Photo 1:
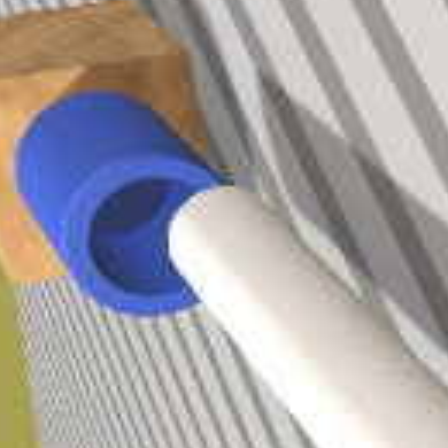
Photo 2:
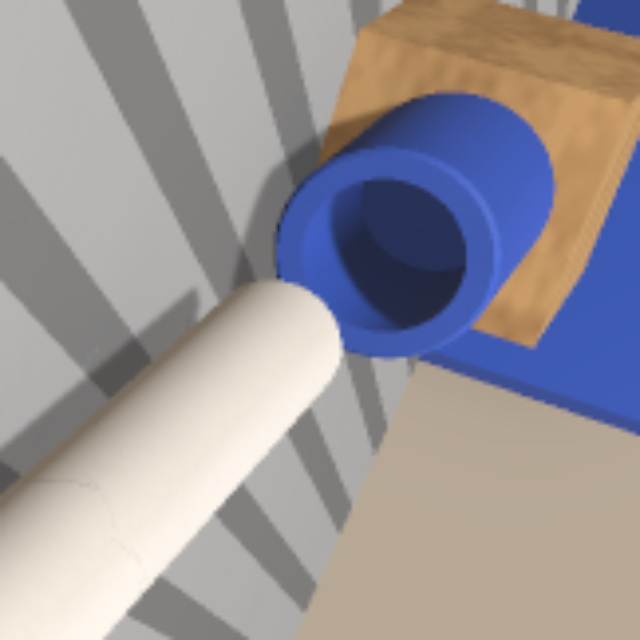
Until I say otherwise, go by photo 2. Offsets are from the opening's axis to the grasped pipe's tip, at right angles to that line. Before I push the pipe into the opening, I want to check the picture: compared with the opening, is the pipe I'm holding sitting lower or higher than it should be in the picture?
lower

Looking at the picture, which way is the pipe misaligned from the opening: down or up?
Down

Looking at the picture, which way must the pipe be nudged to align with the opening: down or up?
Up

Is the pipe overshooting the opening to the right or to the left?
left

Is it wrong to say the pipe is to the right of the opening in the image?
Yes

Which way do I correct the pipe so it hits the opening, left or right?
right
